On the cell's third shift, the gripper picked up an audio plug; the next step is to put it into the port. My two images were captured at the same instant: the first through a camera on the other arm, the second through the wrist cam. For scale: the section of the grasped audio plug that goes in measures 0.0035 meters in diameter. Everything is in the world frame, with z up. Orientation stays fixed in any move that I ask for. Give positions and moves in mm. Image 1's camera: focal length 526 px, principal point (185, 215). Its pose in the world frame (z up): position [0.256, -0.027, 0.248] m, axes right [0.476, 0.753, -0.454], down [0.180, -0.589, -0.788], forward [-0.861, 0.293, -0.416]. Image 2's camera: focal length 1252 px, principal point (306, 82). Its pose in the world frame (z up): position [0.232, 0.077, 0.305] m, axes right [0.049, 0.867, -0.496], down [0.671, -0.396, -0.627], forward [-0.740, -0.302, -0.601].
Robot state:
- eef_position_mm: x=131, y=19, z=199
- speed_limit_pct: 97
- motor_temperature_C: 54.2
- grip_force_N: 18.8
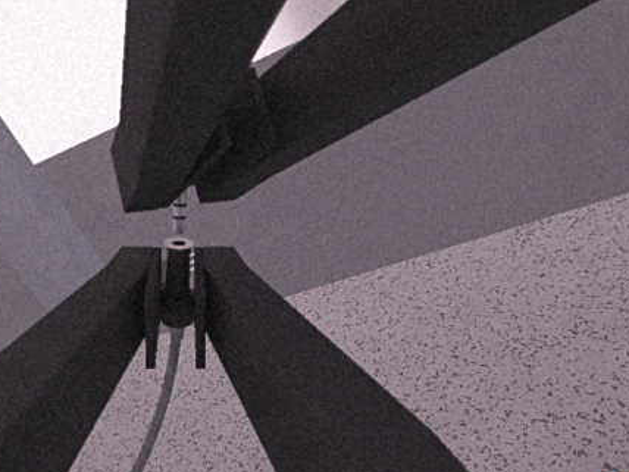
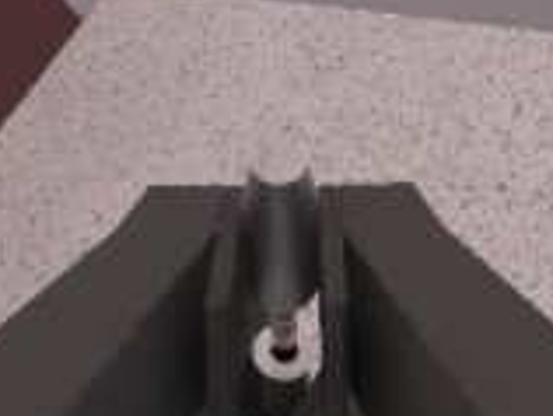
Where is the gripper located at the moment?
x=131, y=19, z=199
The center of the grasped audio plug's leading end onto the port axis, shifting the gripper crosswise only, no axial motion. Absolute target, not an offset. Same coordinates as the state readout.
x=131, y=19, z=199
